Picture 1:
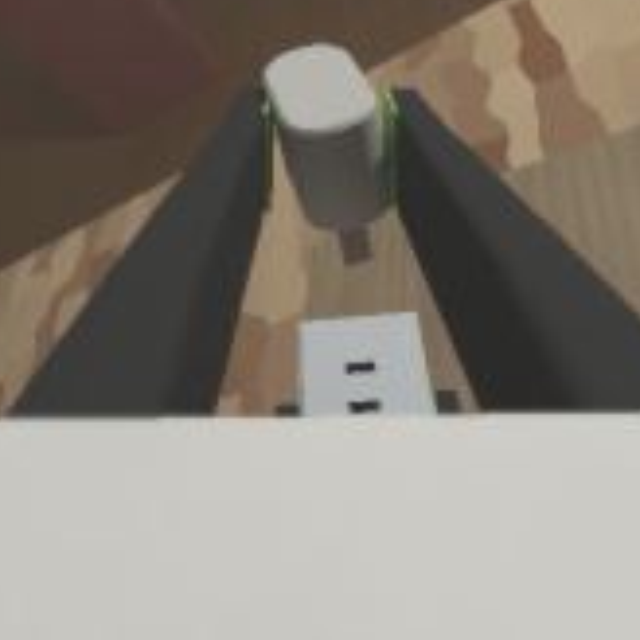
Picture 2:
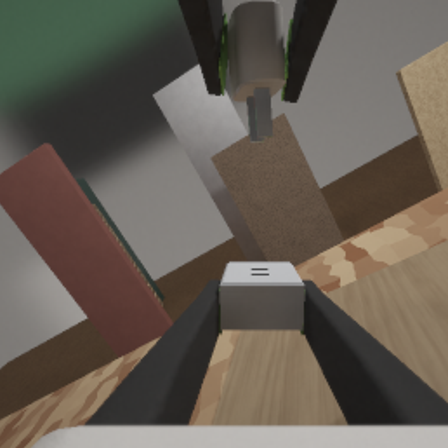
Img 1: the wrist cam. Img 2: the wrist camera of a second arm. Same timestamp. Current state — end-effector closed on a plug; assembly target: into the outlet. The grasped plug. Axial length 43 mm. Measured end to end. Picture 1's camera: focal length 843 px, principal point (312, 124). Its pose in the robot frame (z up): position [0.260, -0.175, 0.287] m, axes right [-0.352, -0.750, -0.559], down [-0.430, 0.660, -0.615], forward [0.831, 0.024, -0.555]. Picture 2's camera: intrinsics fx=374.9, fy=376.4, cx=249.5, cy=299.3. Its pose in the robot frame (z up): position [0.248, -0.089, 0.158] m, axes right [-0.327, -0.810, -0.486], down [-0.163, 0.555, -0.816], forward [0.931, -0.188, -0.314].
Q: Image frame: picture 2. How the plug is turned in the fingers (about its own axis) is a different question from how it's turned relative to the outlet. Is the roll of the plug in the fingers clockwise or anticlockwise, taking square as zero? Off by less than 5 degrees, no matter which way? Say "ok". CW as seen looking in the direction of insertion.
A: Anticlockwise

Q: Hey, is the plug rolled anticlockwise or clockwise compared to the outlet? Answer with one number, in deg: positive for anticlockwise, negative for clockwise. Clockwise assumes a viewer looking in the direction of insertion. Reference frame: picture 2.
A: 13

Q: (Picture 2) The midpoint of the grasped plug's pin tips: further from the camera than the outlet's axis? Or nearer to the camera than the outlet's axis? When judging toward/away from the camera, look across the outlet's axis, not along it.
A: Nearer

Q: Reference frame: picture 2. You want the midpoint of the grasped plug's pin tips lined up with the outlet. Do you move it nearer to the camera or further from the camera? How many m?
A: Further, 0.005 m

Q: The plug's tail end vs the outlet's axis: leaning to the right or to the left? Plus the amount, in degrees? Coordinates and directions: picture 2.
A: Left, 5 degrees

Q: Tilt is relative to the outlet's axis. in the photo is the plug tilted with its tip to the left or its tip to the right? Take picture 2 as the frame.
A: right
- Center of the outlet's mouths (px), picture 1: (362, 386)
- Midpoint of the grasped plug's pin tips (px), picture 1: (350, 244)
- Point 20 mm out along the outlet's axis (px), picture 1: (357, 336)
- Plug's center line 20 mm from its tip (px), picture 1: (335, 175)
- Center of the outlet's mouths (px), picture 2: (259, 271)
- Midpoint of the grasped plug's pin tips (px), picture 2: (261, 139)
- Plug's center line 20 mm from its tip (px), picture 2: (257, 86)
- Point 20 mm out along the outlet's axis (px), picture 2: (260, 228)
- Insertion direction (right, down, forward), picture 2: [0.00, 0.96, 0.27]
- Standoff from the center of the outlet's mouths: 0.057 m
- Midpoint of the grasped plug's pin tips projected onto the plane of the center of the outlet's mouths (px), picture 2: (260, 273)
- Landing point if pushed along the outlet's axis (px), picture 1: (364, 402)
